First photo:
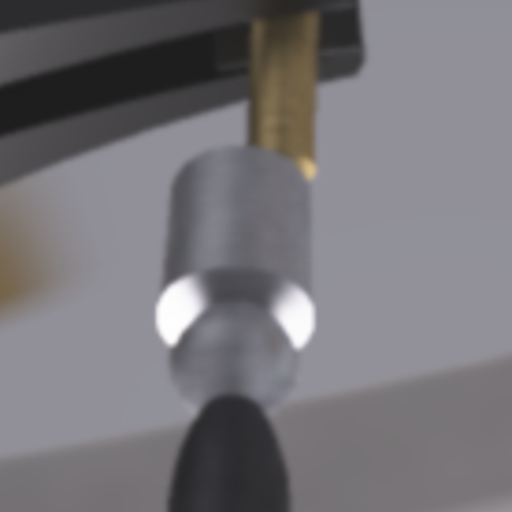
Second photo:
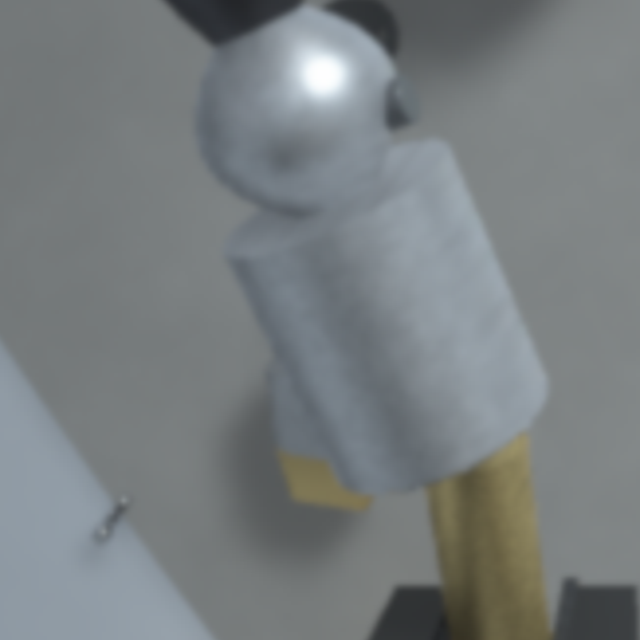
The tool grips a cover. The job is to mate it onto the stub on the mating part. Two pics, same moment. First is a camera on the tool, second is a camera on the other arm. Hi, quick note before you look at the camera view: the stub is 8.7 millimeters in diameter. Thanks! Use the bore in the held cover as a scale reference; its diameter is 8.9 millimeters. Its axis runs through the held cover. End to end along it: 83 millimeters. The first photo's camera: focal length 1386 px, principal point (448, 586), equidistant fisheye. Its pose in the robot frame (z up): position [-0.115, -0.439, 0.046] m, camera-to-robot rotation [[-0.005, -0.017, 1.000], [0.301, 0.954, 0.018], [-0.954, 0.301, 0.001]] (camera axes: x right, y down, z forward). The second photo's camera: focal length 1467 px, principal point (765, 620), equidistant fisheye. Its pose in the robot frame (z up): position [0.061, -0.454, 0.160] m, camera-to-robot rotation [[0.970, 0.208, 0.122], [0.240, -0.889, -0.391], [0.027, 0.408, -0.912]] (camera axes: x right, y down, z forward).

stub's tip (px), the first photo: (279, 169)
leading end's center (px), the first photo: (241, 196)
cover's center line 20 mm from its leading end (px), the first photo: (235, 320)
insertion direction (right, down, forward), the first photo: [-0.02, -0.97, 0.23]
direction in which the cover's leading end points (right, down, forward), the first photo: [-0.06, -0.87, 0.49]
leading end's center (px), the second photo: (441, 429)
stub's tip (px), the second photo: (472, 442)
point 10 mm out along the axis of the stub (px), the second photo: (457, 330)
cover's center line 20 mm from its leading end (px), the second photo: (332, 192)
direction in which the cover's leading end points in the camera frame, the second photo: [0.29, 0.77, 0.57]
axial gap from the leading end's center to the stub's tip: 4 mm
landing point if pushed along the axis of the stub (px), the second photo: (448, 474)
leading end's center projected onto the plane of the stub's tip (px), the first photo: (242, 167)

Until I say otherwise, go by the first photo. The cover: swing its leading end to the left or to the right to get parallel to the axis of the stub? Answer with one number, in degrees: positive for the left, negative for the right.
0

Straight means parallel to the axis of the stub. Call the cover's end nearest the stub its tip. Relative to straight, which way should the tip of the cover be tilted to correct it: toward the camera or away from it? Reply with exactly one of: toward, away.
toward
